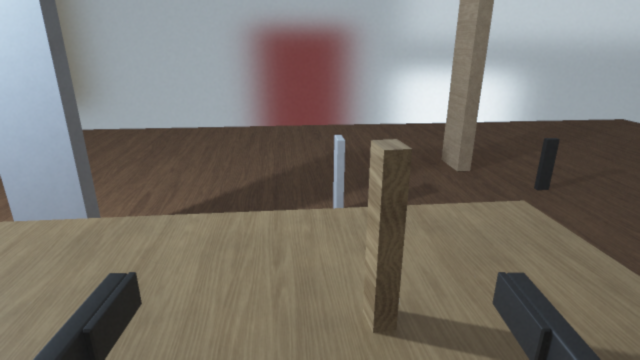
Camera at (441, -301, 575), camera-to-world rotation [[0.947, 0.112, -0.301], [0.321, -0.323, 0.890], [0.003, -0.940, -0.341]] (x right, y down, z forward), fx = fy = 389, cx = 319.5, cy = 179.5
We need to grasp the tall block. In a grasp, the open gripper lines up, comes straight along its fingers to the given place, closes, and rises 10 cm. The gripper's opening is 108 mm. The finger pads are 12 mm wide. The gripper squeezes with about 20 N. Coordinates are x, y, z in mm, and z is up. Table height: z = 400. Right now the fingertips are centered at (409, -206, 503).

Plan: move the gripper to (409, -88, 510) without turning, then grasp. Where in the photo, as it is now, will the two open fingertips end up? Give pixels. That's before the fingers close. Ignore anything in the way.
(291, 159) and (481, 159)

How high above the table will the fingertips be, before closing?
110 mm

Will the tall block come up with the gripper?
Yes.
